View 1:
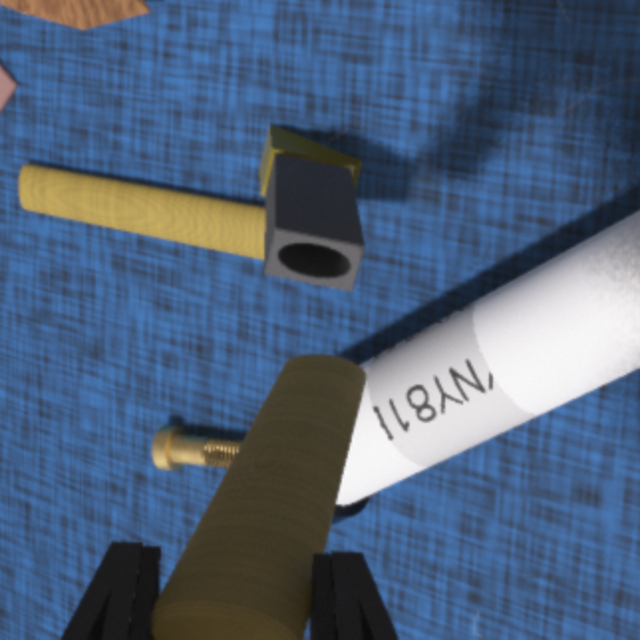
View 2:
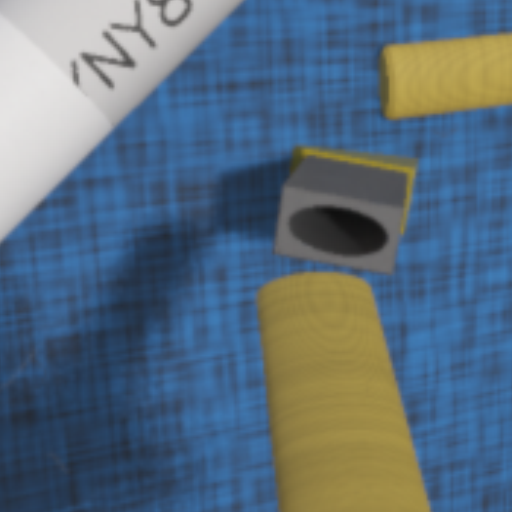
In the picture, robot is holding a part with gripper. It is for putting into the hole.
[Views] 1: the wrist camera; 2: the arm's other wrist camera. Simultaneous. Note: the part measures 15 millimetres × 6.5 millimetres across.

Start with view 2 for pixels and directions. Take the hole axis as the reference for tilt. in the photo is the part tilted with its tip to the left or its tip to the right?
left
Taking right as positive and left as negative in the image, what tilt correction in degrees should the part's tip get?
10°
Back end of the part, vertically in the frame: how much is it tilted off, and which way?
17°, down
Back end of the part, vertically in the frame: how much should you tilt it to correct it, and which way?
17°, up
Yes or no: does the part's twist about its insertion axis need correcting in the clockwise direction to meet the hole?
Yes
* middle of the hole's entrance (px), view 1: (314, 260)
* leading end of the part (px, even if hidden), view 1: (325, 371)
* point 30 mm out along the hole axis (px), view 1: (320, 334)
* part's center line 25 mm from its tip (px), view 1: (308, 415)
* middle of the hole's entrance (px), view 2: (338, 231)
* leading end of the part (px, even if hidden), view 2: (313, 290)
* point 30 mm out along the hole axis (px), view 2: (323, 268)
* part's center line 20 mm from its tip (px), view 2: (329, 374)
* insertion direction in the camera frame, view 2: [0.00, -0.21, 0.98]
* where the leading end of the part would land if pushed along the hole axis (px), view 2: (336, 232)
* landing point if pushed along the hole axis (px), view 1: (315, 259)
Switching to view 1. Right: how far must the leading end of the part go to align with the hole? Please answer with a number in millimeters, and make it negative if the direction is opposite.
0
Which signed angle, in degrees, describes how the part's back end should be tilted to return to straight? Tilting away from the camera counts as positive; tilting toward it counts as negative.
+18°
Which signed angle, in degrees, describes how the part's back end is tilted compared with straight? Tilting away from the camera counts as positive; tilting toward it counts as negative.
-18°
